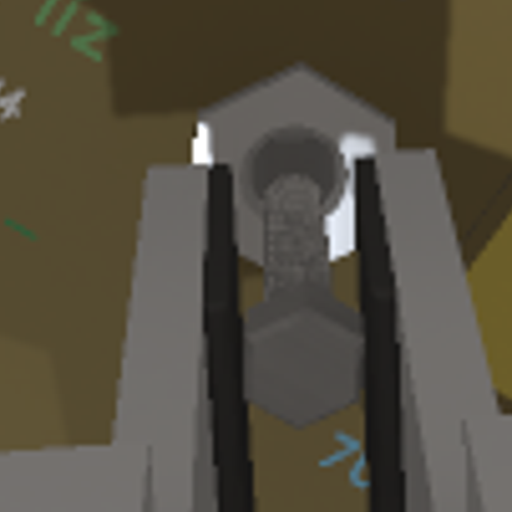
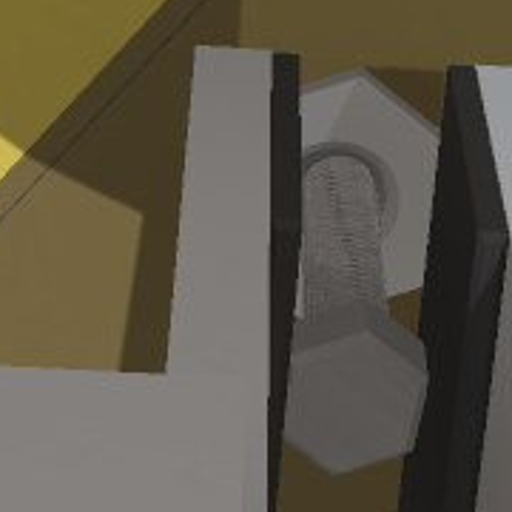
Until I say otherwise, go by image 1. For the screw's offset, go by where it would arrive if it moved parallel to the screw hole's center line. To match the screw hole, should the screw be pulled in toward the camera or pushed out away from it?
Pulled in

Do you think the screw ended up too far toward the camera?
No
